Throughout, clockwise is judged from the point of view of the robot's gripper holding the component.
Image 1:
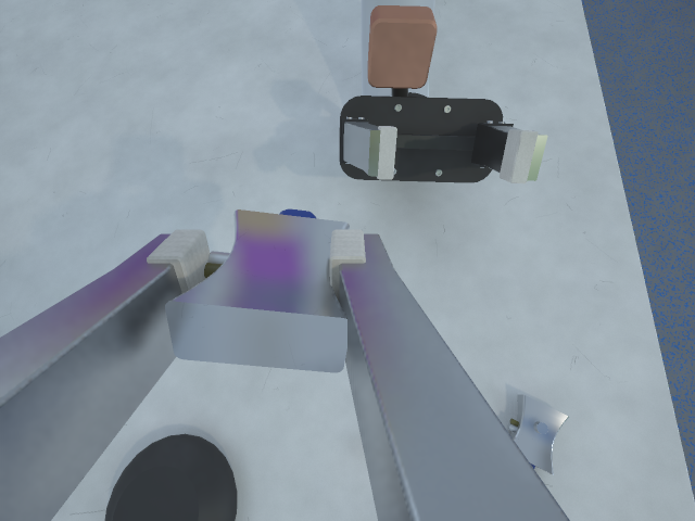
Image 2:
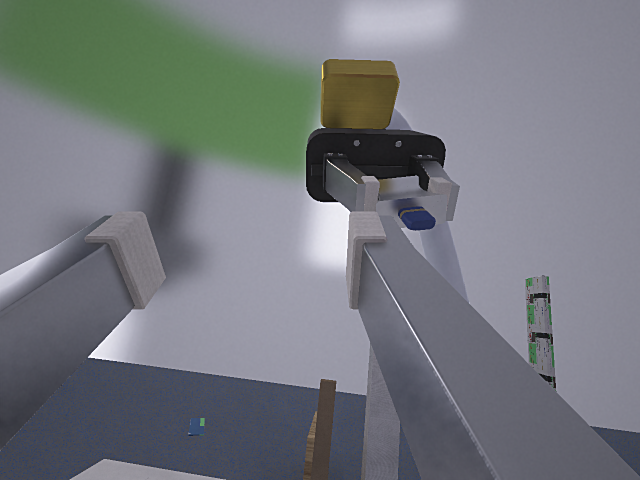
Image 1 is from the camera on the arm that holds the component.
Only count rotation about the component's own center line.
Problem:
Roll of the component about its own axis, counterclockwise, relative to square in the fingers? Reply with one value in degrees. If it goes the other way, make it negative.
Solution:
-7.4
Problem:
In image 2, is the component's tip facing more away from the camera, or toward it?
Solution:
toward
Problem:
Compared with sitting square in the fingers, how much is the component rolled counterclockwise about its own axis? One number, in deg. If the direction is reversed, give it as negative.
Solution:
-7.4
